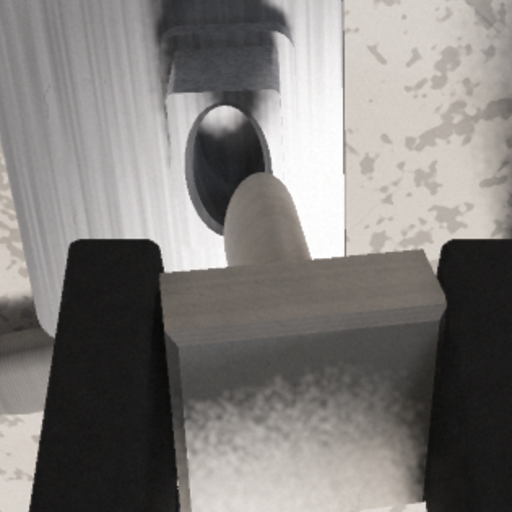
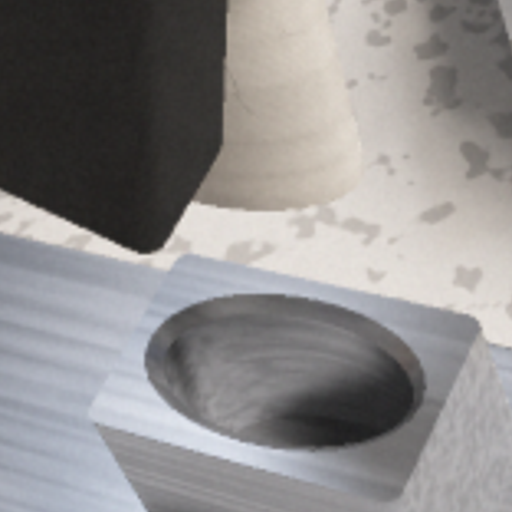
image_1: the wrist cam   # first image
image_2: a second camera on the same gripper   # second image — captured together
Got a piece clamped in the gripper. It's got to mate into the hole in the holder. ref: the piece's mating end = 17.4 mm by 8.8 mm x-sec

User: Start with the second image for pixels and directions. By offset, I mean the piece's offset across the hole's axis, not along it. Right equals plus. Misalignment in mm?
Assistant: 2.9 mm
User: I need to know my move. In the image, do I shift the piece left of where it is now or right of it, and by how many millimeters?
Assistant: Left of it, 2.9 mm
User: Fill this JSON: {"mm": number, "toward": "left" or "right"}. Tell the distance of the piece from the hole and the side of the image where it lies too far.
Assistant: {"mm": 2.9, "toward": "right"}
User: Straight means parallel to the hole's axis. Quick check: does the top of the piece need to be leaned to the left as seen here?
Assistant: Yes.
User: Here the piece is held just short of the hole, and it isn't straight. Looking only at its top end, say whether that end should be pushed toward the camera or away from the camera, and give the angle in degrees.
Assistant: Toward the camera, 4.8°
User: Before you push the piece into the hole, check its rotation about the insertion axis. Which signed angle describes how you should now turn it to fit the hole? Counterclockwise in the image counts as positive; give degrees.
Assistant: +1.8°
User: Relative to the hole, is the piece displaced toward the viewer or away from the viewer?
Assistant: Away from the viewer
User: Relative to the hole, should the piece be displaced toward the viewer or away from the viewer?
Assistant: Toward the viewer
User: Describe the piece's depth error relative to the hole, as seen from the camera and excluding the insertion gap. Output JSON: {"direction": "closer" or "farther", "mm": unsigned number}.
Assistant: {"direction": "farther", "mm": 3.1}
